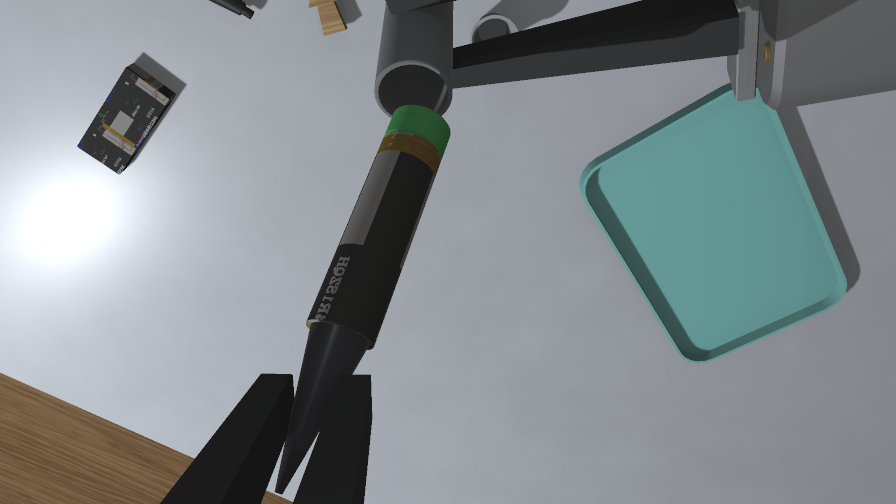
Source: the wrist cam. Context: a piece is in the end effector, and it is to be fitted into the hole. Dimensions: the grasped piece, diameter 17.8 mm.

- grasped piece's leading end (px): (422, 123)
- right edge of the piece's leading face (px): (448, 130)
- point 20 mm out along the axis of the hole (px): (410, 139)
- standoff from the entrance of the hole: 8.1 mm
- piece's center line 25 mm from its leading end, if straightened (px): (419, 183)
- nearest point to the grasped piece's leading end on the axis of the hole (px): (412, 112)
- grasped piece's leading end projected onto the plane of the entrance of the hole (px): (423, 105)
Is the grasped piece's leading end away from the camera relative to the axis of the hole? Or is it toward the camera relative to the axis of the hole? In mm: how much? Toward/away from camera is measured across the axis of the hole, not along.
3.8 mm away
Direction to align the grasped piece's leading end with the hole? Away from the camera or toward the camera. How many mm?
3.8 mm toward
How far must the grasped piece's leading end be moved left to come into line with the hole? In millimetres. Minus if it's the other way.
+3.3
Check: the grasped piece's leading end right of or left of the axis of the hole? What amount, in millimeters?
3.3 mm right
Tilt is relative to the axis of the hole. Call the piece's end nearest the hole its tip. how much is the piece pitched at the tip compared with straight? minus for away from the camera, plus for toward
+14.0°
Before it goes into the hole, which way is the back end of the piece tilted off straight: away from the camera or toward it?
The back end is tilted 14.0° away from the camera.
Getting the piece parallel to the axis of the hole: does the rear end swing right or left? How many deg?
14.7 degrees right
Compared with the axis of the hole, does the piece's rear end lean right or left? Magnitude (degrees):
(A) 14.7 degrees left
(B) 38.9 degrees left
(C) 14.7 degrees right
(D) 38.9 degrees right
A
